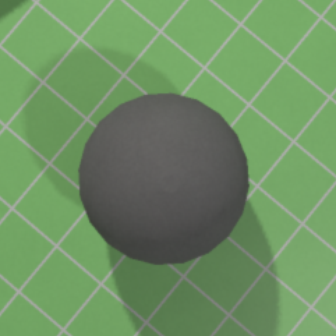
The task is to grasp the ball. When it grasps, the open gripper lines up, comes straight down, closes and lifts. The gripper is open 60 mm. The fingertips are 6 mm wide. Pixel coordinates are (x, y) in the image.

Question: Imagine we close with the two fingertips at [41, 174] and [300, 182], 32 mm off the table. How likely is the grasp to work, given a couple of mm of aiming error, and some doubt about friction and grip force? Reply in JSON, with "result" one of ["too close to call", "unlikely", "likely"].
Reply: {"result": "too close to call"}
